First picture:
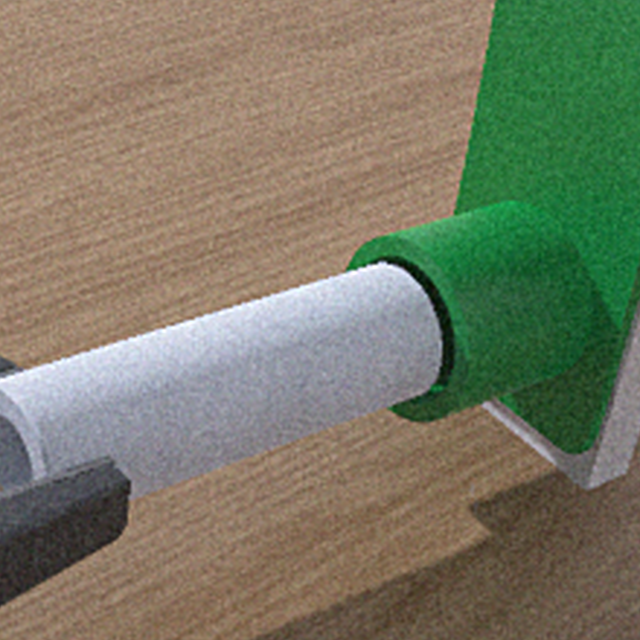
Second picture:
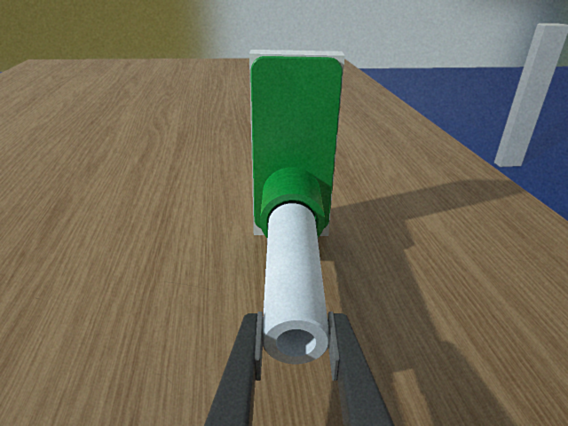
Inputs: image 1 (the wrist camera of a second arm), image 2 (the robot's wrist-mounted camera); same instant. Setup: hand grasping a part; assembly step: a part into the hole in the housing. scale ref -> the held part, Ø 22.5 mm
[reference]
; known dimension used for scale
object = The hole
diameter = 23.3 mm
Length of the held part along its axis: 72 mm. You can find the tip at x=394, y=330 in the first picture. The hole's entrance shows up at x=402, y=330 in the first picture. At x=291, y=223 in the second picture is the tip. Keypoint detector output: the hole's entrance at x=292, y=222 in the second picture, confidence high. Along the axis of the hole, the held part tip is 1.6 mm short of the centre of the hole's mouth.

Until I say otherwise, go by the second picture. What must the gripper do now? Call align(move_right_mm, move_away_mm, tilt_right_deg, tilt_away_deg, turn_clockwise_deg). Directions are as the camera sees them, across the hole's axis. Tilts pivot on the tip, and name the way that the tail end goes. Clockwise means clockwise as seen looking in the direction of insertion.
align(0.3, 0.2, 0, 0, 0)
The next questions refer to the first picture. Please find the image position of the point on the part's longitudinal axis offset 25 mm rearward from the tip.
x=274, y=370
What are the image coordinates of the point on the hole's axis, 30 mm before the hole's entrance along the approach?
x=258, y=377
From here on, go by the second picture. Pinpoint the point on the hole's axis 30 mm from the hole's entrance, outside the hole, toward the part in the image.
x=293, y=260
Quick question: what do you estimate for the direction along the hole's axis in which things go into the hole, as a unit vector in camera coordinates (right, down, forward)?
[0.00, -0.52, 0.86]
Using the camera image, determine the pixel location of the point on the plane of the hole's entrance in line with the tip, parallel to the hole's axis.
x=291, y=222
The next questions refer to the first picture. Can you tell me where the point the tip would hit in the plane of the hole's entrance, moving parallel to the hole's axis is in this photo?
x=401, y=328
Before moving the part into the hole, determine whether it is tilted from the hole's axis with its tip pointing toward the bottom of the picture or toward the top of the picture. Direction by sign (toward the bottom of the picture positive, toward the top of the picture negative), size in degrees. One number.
0
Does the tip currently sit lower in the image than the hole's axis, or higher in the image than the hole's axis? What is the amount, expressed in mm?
0.3 mm higher
